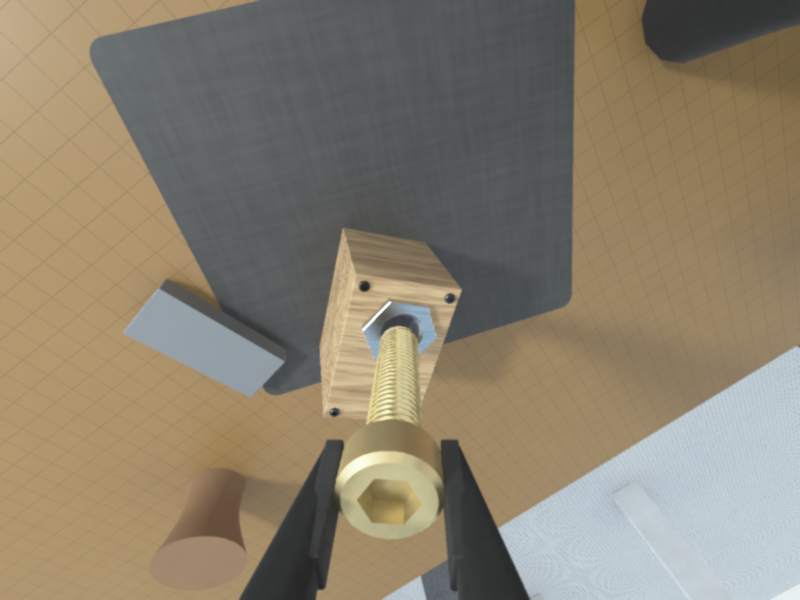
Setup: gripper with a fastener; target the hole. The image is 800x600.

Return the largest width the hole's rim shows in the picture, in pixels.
40

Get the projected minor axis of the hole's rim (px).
32

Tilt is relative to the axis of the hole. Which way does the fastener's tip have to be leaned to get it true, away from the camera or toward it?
Toward

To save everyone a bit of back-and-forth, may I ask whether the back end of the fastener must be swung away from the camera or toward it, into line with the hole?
Away

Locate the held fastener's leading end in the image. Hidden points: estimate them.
(399, 342)

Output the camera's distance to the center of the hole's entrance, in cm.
20.6 cm

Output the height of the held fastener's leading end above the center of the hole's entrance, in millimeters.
4

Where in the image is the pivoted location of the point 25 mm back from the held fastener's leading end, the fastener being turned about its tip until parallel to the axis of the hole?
(410, 372)

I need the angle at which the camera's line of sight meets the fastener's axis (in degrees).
25

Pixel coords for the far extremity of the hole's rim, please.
(406, 349)

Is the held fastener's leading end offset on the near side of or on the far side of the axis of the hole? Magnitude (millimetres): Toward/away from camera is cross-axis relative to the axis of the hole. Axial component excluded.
2 mm to the far side

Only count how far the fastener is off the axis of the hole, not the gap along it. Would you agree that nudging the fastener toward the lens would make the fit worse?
No

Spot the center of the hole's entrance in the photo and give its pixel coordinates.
(400, 334)

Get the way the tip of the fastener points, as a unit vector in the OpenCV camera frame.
[0.03, -0.33, 0.94]

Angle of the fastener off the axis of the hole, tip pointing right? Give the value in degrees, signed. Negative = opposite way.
10

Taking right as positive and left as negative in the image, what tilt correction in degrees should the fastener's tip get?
-10°

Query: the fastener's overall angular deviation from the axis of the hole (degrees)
16
